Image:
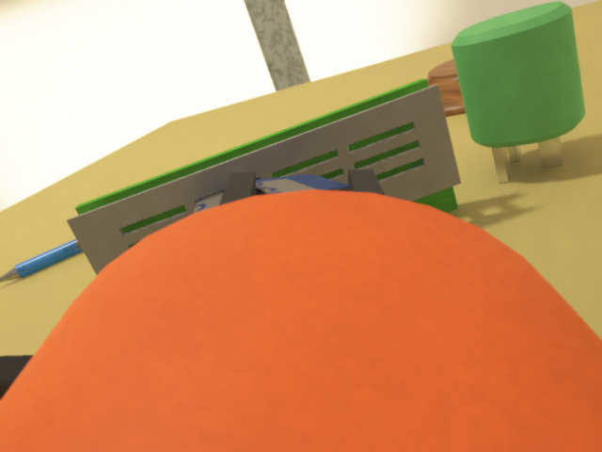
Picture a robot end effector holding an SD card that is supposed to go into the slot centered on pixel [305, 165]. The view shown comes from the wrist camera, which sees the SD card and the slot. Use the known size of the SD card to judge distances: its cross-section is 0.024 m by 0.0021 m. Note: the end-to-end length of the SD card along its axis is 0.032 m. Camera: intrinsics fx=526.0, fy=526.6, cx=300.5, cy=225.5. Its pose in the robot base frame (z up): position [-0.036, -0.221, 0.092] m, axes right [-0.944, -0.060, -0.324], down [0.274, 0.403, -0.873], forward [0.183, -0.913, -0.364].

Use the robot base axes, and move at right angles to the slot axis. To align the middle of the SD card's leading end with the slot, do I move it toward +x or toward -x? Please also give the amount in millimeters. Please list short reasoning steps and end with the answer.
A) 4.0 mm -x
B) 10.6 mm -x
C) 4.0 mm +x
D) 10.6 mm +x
Move to the right ≈ 10.8 mm, along [-0.98, -0.17, -0.02]
Move further from the camera ≈ 1.2 mm, along [0.01, 0.00, -1.00]
x: 10.8 × -0.98 + 1.2 × 0.01 = -10.6 mm
Final answer: B

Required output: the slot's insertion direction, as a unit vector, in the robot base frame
[0.17, -0.98, 0.00]

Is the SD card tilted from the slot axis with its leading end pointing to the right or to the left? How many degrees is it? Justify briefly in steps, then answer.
Leading end at (277, 180)
20 mm back along its center line: (298, 188)
If it were straight, that would be at (281, 198)
The difference has a component of 19.6 px to the right
At about 3.32 px/mm, that's 19.6 / 3.32 = 5.9 mm
Its tail end leans asin(5.9 / 20) = 17° that way, so its leading end points to the left
Final answer: 17° left

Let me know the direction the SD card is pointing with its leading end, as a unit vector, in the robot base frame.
[0.46, -0.89, -0.04]

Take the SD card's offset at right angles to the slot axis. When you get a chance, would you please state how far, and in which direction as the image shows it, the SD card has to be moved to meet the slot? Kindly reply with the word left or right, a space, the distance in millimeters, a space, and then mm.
right 10.8 mm

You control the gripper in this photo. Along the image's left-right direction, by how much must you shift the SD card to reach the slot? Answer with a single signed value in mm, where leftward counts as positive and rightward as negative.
-10.8 mm

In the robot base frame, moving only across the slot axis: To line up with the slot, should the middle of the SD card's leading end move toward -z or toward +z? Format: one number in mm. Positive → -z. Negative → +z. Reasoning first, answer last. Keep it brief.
Move to the right ≈ 10.8 mm, along [-0.98, -0.17, -0.02]
Move further from the camera ≈ 1.2 mm, along [0.01, 0.00, -1.00]
z: 10.8 × -0.02 + 1.2 × -1.0 = -1.4 mm
Final answer: 1.4

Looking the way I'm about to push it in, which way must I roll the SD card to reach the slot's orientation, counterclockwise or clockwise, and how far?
Counterclockwise, 18°.

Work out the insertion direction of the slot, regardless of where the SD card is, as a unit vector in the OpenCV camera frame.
[-0.10, -0.35, 0.93]

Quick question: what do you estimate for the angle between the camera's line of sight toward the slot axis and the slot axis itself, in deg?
15

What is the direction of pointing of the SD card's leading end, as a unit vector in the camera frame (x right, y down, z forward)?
[-0.37, -0.20, 0.91]

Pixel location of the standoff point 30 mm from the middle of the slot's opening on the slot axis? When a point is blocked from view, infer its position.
(316, 189)

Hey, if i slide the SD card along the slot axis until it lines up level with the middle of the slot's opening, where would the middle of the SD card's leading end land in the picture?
(275, 172)
